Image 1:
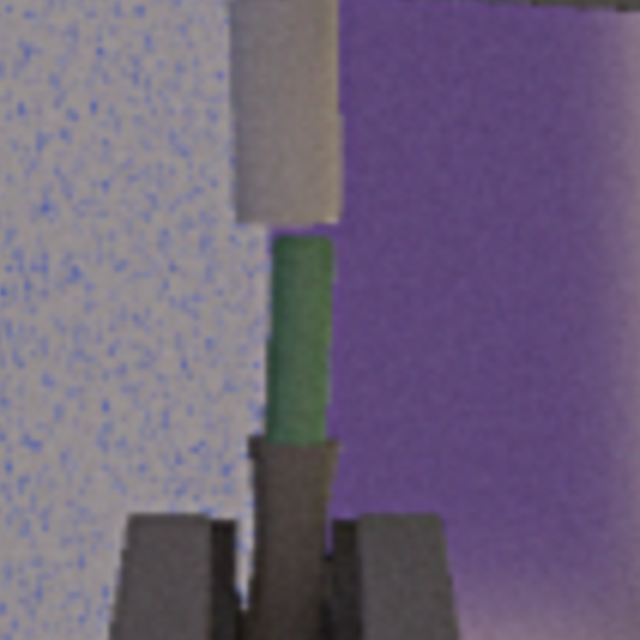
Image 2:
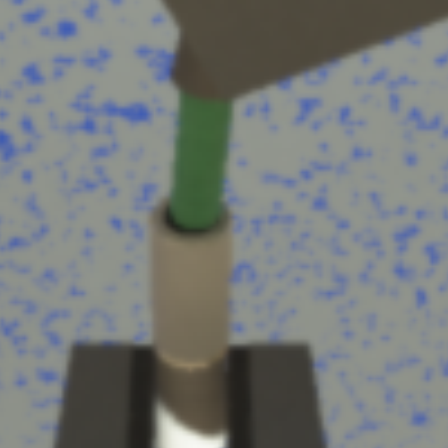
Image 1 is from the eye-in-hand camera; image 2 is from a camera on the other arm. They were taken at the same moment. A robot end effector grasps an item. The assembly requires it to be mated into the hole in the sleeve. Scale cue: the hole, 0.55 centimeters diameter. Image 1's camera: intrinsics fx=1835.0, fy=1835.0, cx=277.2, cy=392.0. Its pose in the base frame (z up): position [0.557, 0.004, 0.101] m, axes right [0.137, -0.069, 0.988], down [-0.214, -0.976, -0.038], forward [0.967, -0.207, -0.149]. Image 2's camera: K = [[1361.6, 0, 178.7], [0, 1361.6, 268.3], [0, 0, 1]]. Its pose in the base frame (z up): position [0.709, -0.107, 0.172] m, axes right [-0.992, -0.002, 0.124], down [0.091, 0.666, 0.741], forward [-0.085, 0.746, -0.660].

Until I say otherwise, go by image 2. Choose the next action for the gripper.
Swing the item's tail end 4.2° left and 4.0° closer to the camera, pivoting on its tip. Shift the item 1 mm farther from the camera. Then guide it straight in.
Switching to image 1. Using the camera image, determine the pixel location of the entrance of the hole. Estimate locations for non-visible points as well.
(287,220)
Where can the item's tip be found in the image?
(303,235)
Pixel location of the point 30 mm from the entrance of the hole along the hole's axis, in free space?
(297,592)
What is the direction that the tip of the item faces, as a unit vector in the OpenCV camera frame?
[0.04, -0.99, -0.14]
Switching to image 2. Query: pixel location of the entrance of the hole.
(191,216)
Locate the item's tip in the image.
(194,215)
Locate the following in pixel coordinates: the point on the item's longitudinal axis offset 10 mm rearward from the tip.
(203,130)
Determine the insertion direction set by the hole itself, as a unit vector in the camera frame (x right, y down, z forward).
[0.00, 0.70, 0.72]
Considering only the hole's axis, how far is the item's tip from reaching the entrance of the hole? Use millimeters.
1 mm
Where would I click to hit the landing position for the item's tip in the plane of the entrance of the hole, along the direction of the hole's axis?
(194,224)
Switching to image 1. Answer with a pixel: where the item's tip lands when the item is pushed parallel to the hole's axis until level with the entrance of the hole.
(303,220)
